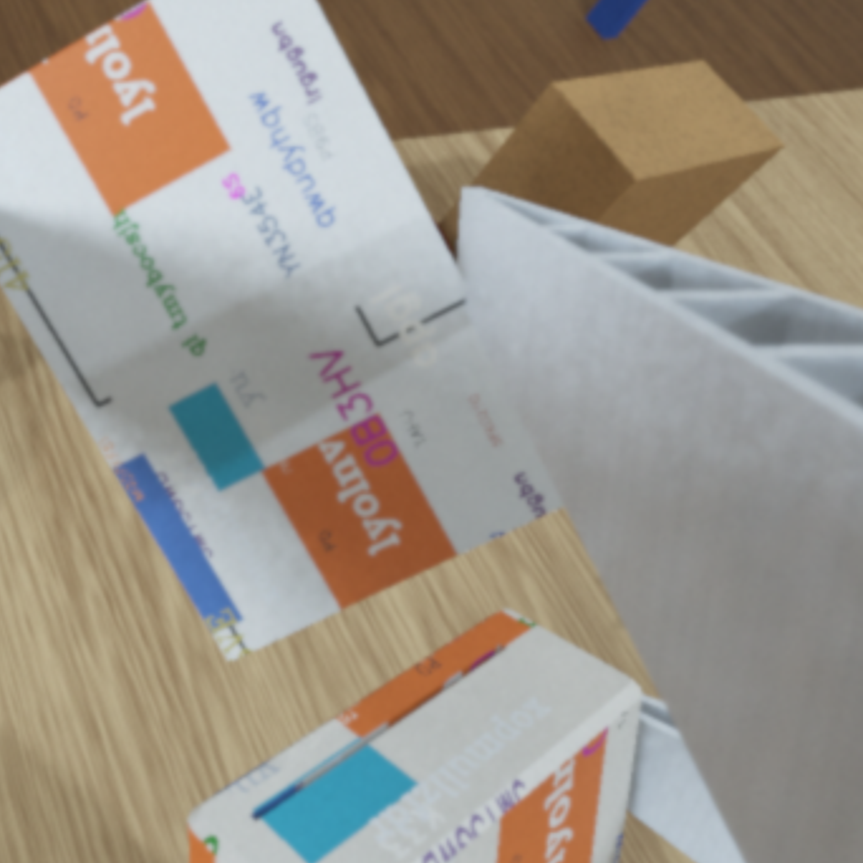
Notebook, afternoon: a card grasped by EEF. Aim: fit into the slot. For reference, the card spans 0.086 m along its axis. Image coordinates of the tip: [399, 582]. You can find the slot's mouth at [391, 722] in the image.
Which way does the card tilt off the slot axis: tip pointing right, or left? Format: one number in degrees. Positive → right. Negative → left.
+29

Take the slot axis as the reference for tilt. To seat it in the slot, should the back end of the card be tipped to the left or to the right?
right

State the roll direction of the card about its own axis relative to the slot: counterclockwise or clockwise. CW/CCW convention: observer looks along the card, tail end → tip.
Clockwise

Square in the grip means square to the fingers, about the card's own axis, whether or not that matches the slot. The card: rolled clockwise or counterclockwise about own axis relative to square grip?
Clockwise
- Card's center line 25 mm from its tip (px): [314, 433]
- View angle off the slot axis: 49°
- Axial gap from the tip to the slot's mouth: 24 mm
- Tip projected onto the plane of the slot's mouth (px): [391, 722]
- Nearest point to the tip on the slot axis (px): [398, 582]
